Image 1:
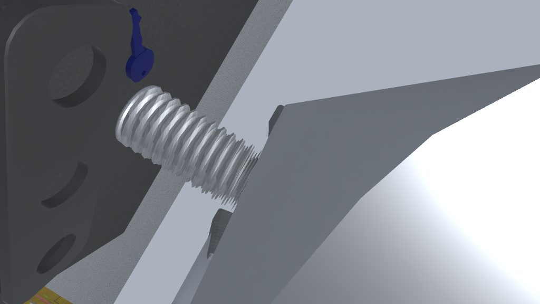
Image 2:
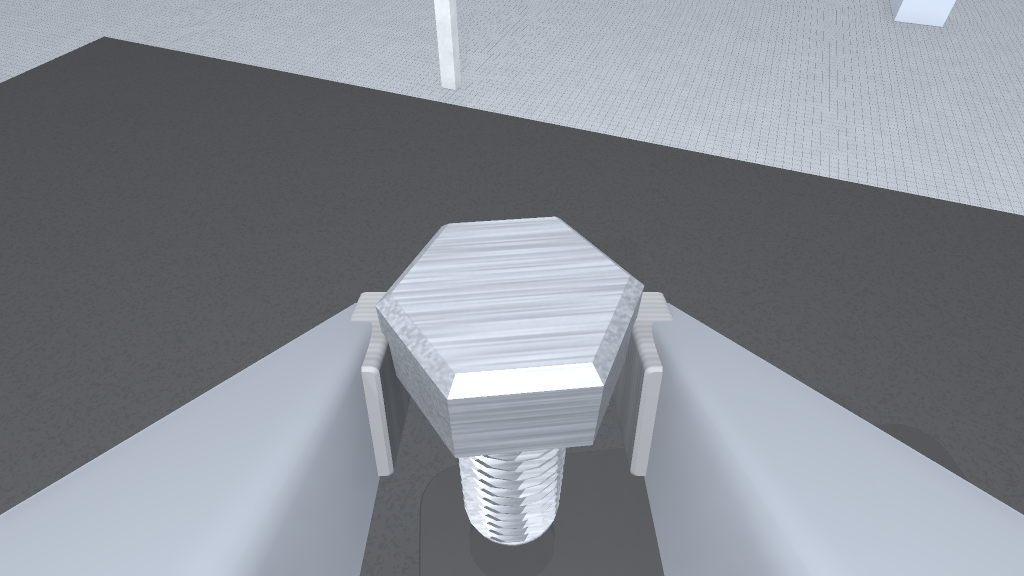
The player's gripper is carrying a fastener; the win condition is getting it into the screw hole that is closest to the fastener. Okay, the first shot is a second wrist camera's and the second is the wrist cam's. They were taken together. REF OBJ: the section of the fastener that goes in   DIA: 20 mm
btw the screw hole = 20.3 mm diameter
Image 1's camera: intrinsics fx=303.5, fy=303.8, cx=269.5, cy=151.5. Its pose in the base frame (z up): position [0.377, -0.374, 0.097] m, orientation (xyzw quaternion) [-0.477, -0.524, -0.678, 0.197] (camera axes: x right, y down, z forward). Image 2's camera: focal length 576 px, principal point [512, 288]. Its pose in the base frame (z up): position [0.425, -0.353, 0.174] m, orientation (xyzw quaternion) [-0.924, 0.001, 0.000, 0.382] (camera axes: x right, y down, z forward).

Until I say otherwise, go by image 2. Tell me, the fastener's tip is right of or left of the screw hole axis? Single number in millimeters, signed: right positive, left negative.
0.0
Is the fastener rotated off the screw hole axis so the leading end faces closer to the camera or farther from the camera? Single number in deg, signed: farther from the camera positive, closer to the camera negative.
0
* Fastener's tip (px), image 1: [138, 113]
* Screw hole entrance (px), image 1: [80, 77]
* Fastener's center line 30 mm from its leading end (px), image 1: [226, 167]
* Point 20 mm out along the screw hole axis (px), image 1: [138, 113]
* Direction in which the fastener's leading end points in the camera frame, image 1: [-0.85, -0.52, 0.00]
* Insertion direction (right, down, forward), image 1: [-0.85, -0.52, 0.00]
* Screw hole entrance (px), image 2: [512, 537]
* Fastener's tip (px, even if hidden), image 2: [512, 499]
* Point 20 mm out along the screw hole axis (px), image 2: [512, 498]
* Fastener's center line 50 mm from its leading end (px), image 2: [512, 346]
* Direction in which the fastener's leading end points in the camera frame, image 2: [0.00, 0.71, 0.71]
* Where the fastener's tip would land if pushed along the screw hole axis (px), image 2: [512, 537]
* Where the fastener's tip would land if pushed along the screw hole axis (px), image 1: [79, 77]
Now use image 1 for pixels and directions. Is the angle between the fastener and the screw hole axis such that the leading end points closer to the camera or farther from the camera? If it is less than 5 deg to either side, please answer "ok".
ok
